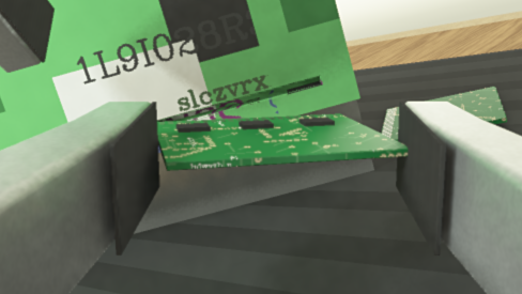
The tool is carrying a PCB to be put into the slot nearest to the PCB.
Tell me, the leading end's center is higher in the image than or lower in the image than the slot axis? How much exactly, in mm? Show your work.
Leading end at [249, 121], slot at [239, 102]
Gap along the axis ≈ 23.8 mm
Pushed straight in, it lands at [252, 102]
Its miss has a component of 0.6 px up in the image
Scale that way ≈ 3.59 px/mm
Offset = 0.6 / 3.59 = 0.2 mm
Final answer: 0.2 mm higher
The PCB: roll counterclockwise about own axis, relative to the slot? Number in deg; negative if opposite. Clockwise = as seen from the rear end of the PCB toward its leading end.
-15
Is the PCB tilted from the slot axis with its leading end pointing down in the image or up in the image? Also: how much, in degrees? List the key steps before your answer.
Leading end at [249, 121]
30 mm back along its center line: [277, 145]
If it were straight, that would be at [243, 154]
The difference has a component of 7.6 px up in the image
At about 4.86 px/mm, that's 7.6 / 4.86 = 1.6 mm
Its rear end leans asin(1.6 / 30) = 3° that way, so its leading end points down in the image
Final answer: 3° down
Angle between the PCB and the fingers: 13°
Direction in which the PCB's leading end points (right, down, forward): [-0.23, -0.19, 0.96]
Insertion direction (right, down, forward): [0.00, -0.24, 0.97]
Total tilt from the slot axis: 13°
